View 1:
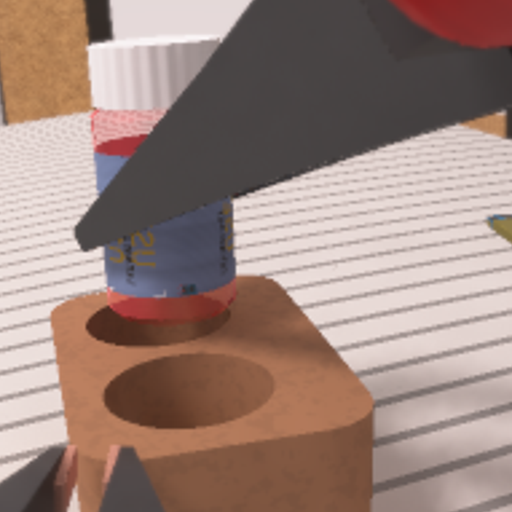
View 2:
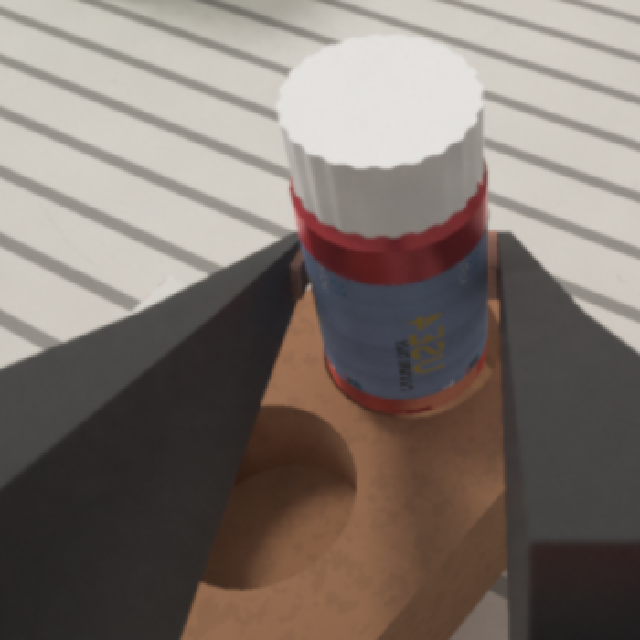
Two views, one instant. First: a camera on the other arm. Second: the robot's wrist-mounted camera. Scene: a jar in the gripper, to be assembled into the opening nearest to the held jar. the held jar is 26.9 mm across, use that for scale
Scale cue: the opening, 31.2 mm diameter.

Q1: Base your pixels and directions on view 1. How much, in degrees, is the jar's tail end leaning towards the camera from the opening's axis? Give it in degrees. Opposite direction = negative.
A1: -1.1
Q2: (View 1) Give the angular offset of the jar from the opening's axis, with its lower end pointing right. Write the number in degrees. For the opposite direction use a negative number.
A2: -1.1
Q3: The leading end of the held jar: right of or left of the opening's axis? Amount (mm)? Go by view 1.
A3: Right, 3.5 mm
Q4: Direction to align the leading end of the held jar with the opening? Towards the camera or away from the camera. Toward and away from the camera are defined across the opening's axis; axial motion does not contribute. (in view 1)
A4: Away
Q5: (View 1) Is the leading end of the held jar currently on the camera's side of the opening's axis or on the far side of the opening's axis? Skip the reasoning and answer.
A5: Camera's side
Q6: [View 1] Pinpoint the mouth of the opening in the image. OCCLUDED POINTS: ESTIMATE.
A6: (157, 318)
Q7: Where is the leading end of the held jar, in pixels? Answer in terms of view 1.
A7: (173, 306)
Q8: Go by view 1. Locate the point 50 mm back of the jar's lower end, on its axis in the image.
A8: (155, 67)
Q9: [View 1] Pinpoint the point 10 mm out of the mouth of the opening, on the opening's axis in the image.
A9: (153, 274)
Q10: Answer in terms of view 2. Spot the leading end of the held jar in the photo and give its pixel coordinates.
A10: (408, 351)
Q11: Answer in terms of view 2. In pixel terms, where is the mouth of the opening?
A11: (411, 340)
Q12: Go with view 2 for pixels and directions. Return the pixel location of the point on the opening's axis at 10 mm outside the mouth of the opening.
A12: (406, 306)
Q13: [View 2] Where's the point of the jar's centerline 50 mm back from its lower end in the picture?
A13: (384, 129)
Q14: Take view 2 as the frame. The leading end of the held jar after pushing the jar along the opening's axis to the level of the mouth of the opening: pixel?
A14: (409, 363)
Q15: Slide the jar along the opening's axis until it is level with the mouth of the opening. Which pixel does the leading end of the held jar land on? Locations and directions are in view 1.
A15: (174, 322)
